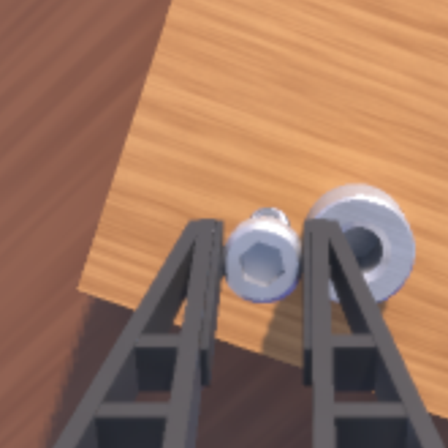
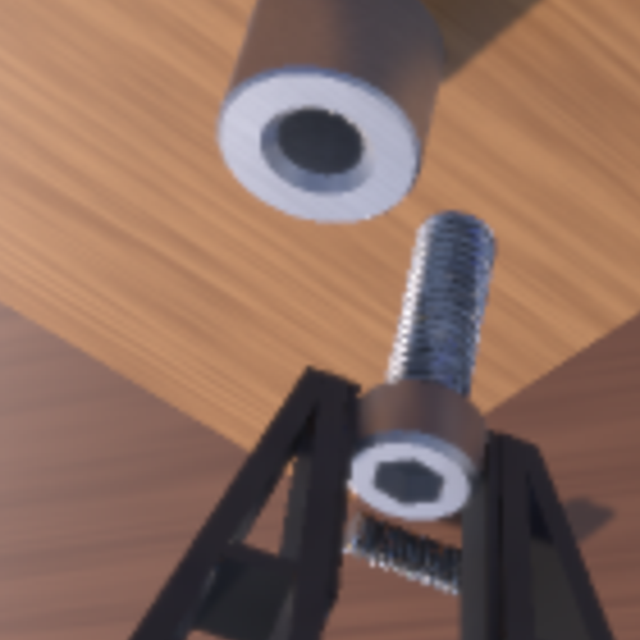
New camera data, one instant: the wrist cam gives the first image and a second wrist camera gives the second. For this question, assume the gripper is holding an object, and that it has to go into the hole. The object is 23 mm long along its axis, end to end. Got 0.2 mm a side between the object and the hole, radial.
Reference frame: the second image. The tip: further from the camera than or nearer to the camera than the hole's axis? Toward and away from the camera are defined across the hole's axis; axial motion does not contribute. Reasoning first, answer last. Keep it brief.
Tip at [457, 237], hole at [317, 151]
Gap along the axis ≈ 0.2 mm
Pushed straight in, it lands at [458, 236]
Its miss has a component of 49.1 px further from the camera
Scale that way ≈ 9.78 px/mm
Offset = 49.1 / 9.78 = 5.0 mm
=> further
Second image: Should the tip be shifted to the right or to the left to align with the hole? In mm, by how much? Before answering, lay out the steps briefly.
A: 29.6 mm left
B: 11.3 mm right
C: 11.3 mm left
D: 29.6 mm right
Tip at [457, 237], hole at [317, 151]
Gap along the axis ≈ 0.2 mm
Pushed straight in, it lands at [458, 236]
Its miss has a component of 155.9 px to the right
Scale that way ≈ 13.74 px/mm
Offset = 155.9 / 13.74 = 11.3 mm
=> C
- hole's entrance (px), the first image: [359, 252]
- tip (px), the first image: [268, 228]
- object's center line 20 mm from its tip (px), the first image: [263, 258]
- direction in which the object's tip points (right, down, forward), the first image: [0.00, -0.19, 0.98]
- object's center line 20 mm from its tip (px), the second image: [416, 445]
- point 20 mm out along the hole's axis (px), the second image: [261, 358]
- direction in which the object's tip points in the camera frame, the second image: [0.13, -0.77, 0.62]
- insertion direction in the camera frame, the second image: [0.13, -0.77, 0.62]
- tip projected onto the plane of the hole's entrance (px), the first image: [268, 228]
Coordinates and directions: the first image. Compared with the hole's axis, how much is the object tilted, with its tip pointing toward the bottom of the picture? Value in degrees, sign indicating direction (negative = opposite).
0
